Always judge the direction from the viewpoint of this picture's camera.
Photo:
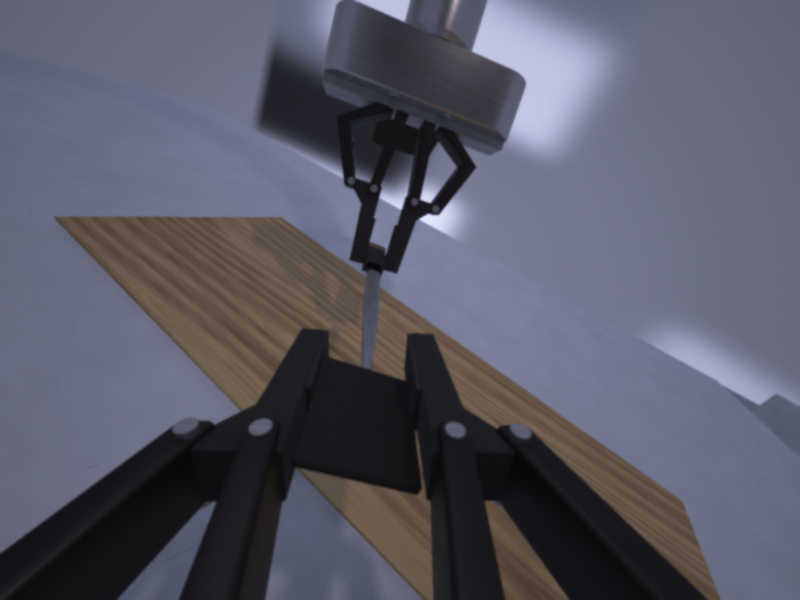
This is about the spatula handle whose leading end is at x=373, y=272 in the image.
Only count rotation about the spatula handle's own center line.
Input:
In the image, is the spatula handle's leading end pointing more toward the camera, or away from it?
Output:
Away

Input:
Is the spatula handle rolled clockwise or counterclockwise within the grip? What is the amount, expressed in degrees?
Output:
Clockwise, 18 degrees
